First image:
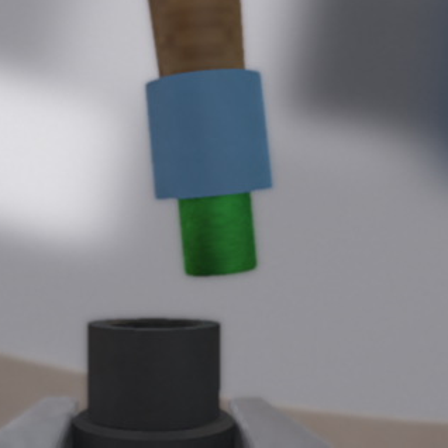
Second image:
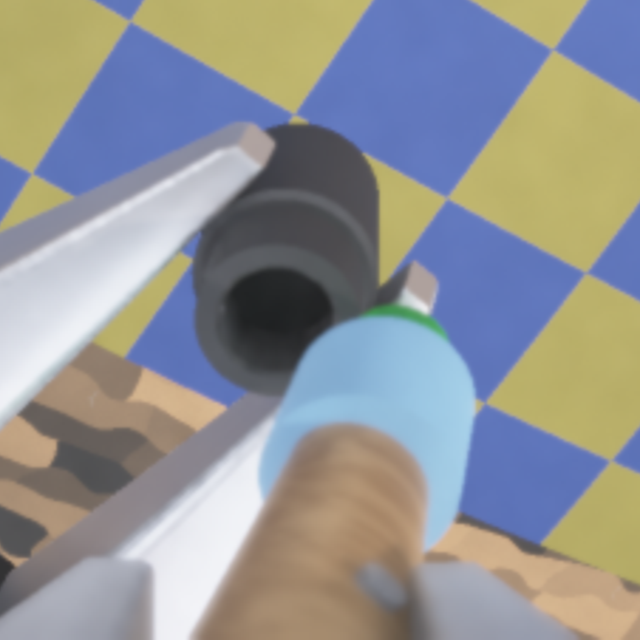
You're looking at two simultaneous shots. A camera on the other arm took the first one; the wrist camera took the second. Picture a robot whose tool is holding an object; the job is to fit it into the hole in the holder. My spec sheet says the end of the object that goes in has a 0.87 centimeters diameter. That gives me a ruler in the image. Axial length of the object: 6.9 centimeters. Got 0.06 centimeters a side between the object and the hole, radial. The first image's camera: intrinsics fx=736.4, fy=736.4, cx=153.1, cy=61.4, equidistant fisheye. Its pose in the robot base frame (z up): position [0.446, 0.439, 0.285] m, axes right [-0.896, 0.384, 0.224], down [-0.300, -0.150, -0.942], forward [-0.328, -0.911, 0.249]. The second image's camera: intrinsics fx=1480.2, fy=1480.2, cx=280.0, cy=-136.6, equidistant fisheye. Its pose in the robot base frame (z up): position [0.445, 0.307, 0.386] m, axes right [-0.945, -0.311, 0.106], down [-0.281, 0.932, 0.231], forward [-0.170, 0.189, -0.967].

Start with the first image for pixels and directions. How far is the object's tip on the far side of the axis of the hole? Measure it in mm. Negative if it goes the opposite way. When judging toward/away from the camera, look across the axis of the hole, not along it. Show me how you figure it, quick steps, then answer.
The first image: tip at (221, 271), hole at (153, 323)
The second image: tip at (398, 351), hole at (277, 322)
Let g be the gap along the axis, d the offset away from the first image's camera, and s the offset to the right in the first image
s ≈ 7.5 mm
In the first image it looks 6.0 mm out along the axis: 1.0 g + 0.1 d = 6.0
In the second image it looks 0.7 mm out along the axis: 0.39 g - 0.75 d + 0.53 s = 0.7
Solving: g = 5.3 mm, d = 7.1 mm
Final answer: 7.1
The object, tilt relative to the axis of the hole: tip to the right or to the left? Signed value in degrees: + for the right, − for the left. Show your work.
Tip at (221, 271)
30 mm back along its center line: (196, 18)
If it were straight, that would be at (217, 23)
The difference has a component of 21.5 px to the left
At about 8.25 px/mm, that's 21.5 / 8.25 = 2.6 mm
Its rear end leans asin(2.6 / 30) = 5° that way, so its tip points to the right
Final answer: 5
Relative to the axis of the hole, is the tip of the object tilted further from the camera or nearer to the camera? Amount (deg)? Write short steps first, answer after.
Tip at (221, 271)
30 mm back along its center line: (196, 18)
If it were straight, that would be at (217, 23)
The difference has a component of 7.2 px nearer to the camera
At about 2.54 px/mm, that's 7.2 / 2.54 = 2.8 mm
Its rear end leans asin(2.8 / 30) = 5° that way, so its tip points further from the camera
Final answer: further, 5°
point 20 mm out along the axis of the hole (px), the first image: (154, 138)
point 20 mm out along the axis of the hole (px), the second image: (258, 427)
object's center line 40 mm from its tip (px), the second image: (313, 626)
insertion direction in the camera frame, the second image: [0.06, -0.09, 0.99]
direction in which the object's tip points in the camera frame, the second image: [0.19, -0.09, 0.98]
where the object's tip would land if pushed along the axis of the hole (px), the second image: (397, 326)
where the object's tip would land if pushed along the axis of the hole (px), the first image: (221, 316)
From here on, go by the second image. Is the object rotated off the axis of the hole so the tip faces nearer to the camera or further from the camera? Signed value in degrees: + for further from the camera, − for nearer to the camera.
-1
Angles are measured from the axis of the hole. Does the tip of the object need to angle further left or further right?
Further left
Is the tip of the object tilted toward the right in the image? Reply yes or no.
yes
